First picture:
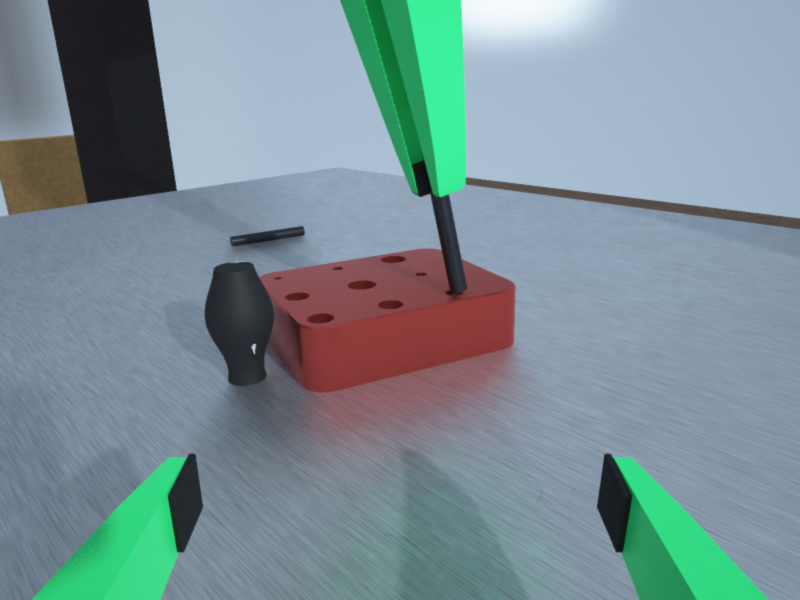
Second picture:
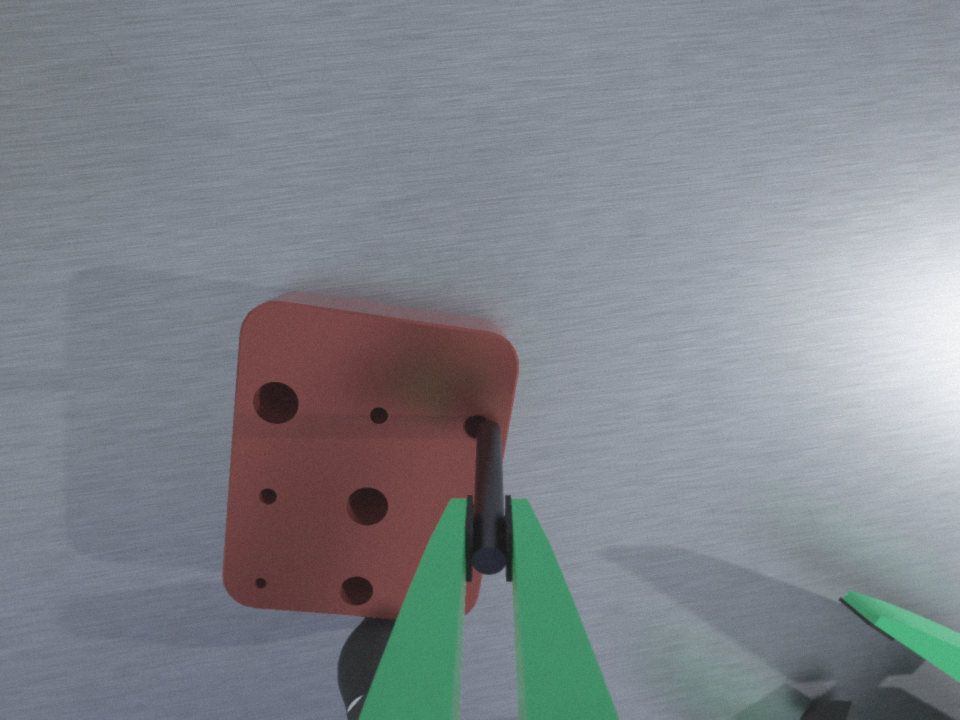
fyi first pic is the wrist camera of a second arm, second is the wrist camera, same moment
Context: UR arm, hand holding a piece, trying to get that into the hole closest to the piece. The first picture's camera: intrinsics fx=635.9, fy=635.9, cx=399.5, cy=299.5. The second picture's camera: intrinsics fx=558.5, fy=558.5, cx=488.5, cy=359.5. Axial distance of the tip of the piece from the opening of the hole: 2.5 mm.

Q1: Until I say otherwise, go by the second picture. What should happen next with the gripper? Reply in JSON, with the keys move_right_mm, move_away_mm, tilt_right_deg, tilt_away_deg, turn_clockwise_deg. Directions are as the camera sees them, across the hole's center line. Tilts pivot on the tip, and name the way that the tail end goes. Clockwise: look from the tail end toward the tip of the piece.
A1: {"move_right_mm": -3.7, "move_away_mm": -1.4, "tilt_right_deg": 7, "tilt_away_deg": -8, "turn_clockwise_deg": 0}
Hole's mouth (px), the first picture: x=454, y=292
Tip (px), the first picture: x=458, y=289
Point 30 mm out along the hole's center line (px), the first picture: x=453, y=231
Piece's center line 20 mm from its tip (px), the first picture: x=450, y=249
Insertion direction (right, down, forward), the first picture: [0.03, 0.94, 0.33]
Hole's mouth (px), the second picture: x=477, y=427
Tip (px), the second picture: x=488, y=431
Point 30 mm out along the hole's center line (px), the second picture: x=484, y=462
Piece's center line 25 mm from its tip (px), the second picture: x=488, y=471
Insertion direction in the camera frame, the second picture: [-0.10, -0.22, 0.97]
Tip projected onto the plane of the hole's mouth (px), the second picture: x=488, y=428
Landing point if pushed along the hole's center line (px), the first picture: x=458, y=294
